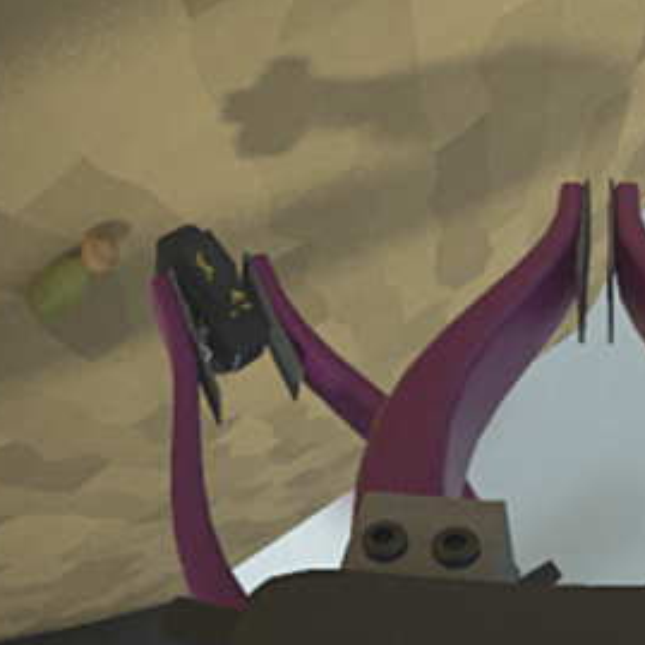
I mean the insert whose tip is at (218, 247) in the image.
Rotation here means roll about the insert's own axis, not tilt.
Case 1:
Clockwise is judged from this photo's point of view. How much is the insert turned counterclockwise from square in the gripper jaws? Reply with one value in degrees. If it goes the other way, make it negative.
17

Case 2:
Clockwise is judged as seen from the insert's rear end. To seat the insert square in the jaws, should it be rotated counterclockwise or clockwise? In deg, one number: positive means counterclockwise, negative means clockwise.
17
